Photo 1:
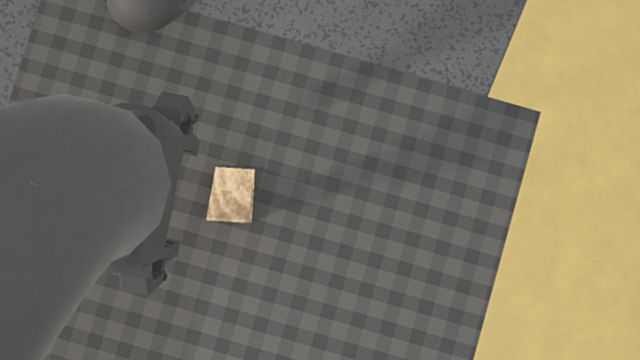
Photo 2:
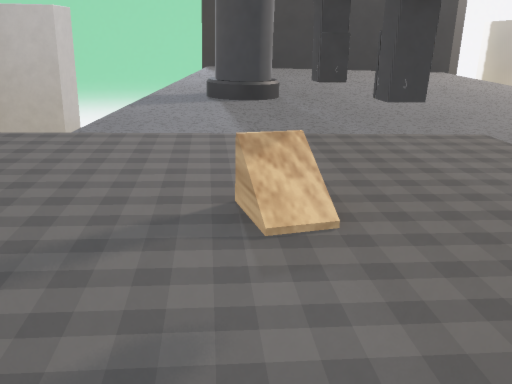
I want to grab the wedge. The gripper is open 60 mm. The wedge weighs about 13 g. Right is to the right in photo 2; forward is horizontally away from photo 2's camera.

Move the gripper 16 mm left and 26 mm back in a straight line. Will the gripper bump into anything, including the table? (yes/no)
no
